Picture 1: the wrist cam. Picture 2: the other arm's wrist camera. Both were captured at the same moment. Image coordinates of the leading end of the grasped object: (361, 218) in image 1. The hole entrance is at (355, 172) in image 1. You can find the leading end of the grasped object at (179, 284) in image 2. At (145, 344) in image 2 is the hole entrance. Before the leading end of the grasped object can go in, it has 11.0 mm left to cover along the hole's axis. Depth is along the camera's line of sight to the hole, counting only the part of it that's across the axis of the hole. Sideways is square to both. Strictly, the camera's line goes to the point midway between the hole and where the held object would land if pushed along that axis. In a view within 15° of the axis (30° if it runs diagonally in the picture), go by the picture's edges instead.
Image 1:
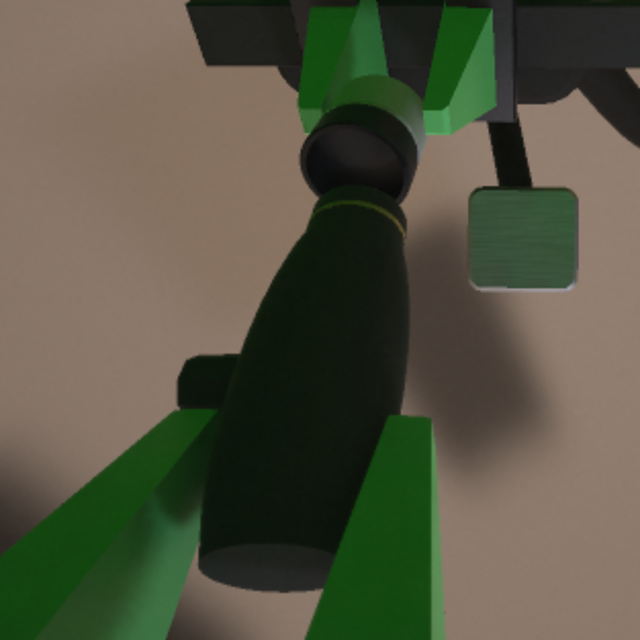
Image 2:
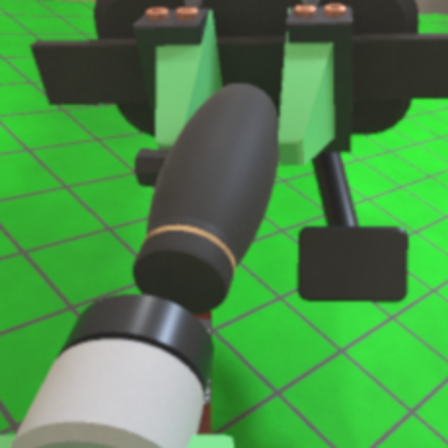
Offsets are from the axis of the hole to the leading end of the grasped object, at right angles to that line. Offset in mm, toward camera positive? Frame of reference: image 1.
-0.9 mm
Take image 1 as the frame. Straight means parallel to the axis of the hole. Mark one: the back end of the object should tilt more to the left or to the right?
left
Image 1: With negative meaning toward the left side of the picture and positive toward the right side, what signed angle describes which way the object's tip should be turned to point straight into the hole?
+7°
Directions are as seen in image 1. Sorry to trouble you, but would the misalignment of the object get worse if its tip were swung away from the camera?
No
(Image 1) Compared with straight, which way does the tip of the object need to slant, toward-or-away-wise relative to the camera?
Away from the camera
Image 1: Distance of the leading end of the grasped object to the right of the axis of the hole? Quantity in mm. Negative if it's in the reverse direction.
+4.5
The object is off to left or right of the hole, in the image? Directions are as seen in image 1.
Right
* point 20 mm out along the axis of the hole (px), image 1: (323, 235)
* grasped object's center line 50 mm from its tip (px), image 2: (238, 130)
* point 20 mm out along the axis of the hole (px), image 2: (174, 265)
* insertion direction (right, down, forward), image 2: [0.00, 0.60, -0.80]
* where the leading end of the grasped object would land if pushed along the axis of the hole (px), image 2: (164, 330)
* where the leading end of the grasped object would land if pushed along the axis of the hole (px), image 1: (375, 186)
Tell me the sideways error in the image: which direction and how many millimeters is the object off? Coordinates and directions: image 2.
Right, 2.0 mm
